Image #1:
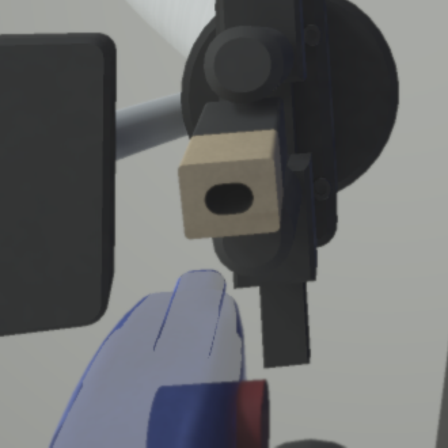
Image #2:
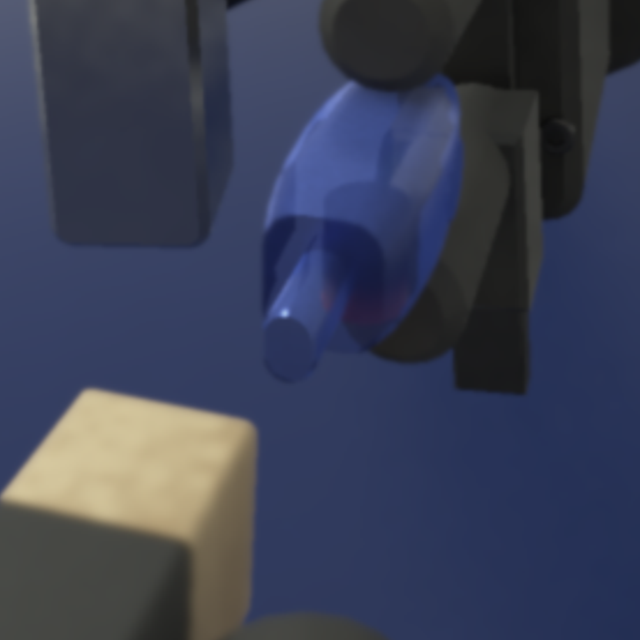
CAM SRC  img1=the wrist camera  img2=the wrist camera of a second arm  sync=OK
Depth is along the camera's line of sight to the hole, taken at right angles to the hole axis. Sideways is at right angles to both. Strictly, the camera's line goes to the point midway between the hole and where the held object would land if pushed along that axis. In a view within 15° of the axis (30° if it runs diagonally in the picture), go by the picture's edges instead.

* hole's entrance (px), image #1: (229, 198)
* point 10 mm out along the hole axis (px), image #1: (219, 237)
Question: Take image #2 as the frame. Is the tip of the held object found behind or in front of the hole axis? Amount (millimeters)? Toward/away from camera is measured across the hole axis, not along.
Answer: in front, 2.6 mm
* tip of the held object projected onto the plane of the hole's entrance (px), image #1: (219, 218)
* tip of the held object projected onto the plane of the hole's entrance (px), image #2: (209, 488)
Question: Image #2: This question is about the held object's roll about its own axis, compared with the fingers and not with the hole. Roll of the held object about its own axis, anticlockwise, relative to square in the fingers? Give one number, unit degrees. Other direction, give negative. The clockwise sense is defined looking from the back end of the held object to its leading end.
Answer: 5
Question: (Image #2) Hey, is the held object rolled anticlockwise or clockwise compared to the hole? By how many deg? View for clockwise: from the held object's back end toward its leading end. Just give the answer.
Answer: clockwise, 1°
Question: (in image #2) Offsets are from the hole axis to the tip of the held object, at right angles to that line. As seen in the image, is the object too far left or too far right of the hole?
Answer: Too far right
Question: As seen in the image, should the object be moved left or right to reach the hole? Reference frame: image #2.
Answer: Left
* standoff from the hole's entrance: 14.9 mm
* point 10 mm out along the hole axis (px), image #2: (224, 403)
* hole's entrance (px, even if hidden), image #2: (165, 502)
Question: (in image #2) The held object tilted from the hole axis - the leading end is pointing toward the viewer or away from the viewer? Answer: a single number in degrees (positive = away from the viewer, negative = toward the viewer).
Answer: 1
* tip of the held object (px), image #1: (202, 282)
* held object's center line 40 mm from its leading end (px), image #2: (410, 122)
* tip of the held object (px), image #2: (287, 349)
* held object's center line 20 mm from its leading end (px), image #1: (163, 412)
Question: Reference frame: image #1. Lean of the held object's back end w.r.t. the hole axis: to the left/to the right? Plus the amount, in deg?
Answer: left, 1°
